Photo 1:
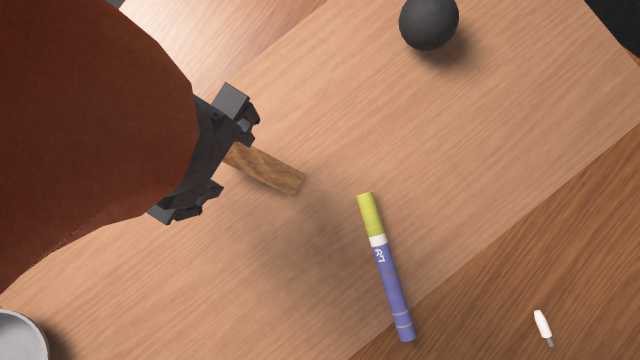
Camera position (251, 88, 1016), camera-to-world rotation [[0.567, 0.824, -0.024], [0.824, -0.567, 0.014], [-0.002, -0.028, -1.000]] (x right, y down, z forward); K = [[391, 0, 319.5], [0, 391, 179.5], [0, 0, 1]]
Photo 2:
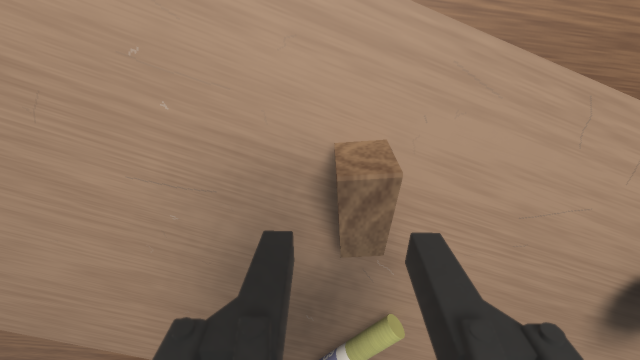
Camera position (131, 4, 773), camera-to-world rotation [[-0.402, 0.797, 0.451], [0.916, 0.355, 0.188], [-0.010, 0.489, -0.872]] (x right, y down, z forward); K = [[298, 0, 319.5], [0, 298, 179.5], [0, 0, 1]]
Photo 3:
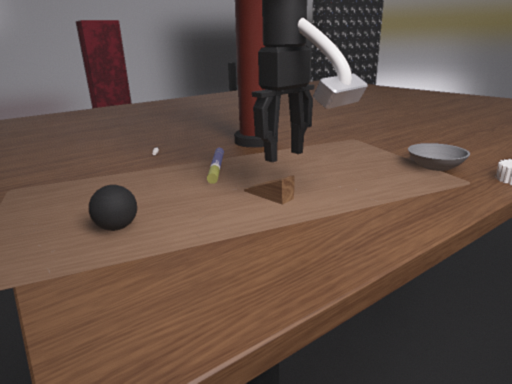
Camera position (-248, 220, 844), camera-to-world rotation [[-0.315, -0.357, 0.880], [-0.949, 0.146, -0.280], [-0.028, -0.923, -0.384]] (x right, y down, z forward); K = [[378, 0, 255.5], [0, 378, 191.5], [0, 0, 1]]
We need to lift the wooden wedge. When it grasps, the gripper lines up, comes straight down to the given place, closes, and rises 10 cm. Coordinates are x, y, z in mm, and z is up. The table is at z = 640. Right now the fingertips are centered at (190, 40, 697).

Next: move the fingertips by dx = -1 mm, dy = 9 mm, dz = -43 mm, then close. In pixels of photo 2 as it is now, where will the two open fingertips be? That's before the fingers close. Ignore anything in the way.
(320, 188) and (401, 189)

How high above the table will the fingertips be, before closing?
14 mm

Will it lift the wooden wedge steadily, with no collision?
Yes.

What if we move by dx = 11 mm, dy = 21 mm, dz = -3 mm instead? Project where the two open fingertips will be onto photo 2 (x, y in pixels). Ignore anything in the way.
(335, 278) and (437, 280)

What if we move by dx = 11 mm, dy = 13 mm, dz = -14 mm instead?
(318, 253) and (413, 255)

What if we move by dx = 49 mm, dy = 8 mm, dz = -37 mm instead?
(280, 267) and (353, 268)

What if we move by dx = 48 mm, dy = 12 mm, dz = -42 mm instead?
(288, 262) and (359, 263)
